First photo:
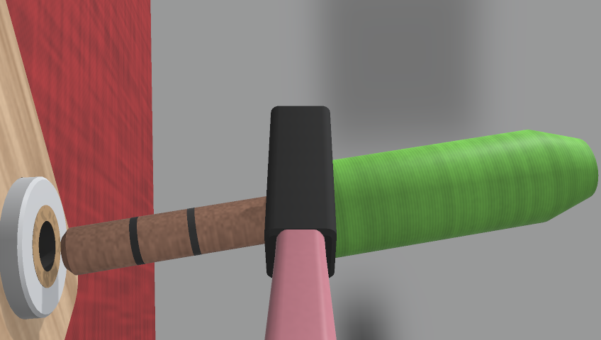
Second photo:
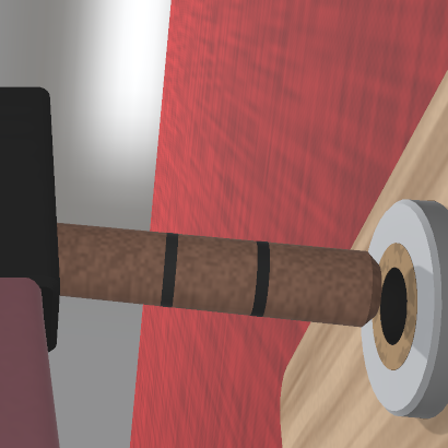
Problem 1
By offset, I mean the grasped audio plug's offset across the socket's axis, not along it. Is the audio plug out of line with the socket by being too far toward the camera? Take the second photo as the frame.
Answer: Yes
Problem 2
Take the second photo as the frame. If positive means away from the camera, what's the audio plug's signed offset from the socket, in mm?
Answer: -1 mm
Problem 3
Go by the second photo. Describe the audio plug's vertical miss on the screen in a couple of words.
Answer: Too far up
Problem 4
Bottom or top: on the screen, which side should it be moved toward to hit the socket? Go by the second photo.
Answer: bottom
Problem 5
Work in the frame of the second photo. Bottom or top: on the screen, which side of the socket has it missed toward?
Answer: top
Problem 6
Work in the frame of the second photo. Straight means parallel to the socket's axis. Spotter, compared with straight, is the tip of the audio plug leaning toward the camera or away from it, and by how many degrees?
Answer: Toward the camera, 6°
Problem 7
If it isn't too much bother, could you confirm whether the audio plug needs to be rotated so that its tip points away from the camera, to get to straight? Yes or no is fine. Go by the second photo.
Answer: Yes
